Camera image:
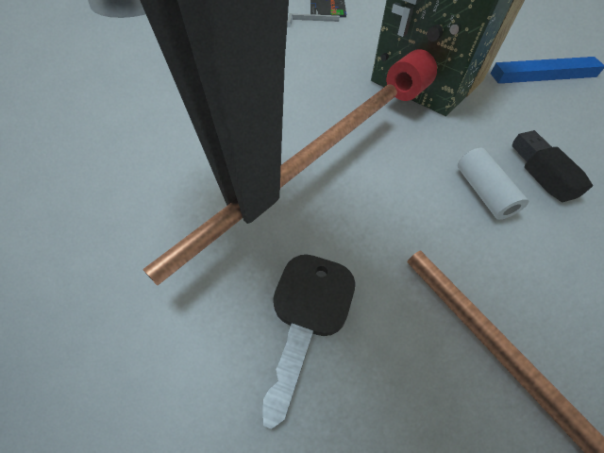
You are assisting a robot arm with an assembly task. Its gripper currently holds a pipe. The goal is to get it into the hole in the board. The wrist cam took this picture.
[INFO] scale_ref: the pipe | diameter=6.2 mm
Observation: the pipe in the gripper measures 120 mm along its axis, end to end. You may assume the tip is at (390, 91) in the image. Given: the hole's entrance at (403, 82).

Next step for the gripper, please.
It's lined up and straight, so guide it straight in.
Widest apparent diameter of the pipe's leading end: 14 px
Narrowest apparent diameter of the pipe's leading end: 12 px
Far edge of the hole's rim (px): (397, 87)
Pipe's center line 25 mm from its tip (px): (356, 118)
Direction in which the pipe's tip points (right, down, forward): [0.68, -0.61, 0.41]
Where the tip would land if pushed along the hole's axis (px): (402, 81)
